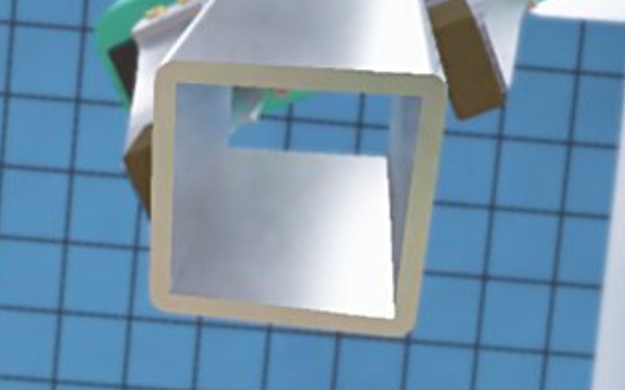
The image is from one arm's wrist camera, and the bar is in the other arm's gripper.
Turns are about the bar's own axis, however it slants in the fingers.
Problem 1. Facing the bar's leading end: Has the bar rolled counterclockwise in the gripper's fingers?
no
